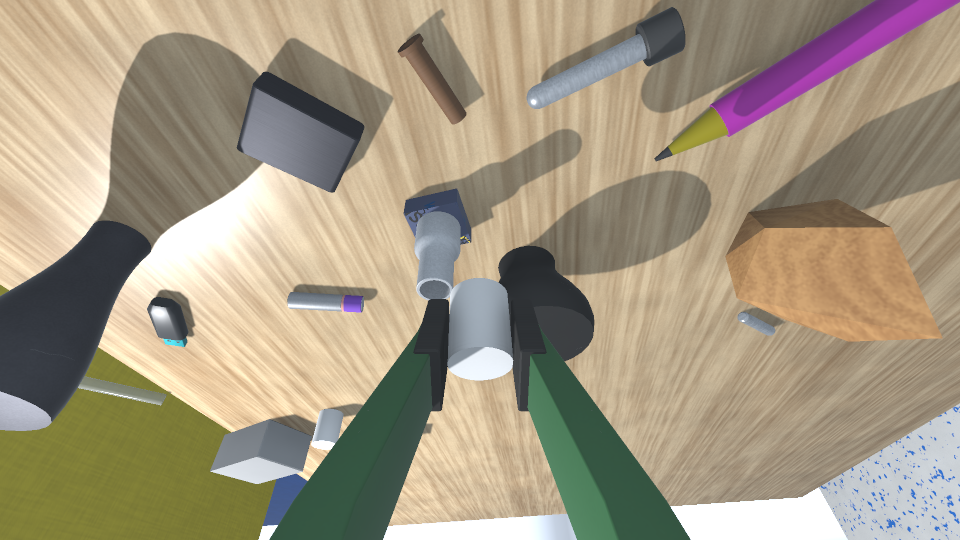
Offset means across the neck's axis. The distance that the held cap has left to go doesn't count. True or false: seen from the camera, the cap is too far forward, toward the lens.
True

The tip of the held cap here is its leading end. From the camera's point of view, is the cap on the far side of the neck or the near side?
The near side

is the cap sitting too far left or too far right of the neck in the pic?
too far right

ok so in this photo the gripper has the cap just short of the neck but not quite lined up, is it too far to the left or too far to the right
too far to the right
